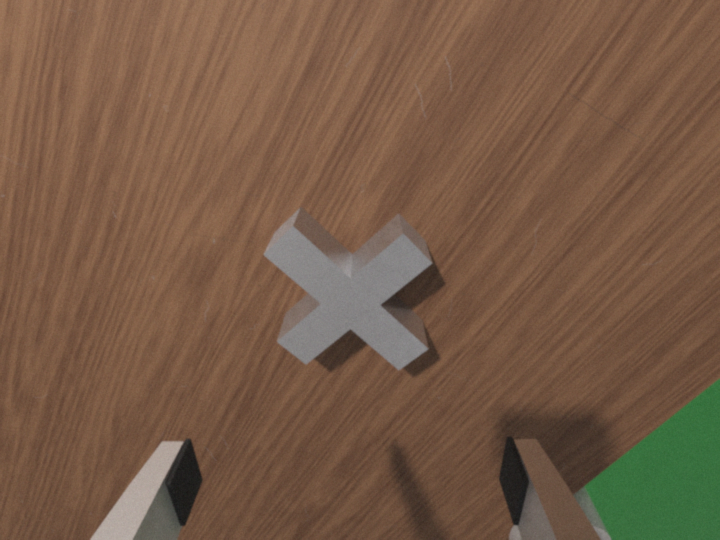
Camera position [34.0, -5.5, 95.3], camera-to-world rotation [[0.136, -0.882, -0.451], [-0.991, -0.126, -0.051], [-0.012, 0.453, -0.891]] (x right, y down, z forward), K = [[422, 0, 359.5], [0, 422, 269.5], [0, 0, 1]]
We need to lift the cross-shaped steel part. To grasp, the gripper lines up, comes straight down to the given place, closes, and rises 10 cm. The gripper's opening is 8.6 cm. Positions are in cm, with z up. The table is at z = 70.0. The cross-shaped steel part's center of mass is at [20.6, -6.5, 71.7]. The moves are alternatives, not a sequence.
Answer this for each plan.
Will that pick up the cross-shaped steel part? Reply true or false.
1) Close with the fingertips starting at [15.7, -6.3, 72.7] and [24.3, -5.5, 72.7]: true
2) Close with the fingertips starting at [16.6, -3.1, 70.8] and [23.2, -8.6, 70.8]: false
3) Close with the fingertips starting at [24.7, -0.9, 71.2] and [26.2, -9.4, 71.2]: false
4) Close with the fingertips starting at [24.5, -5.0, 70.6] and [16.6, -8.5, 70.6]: false
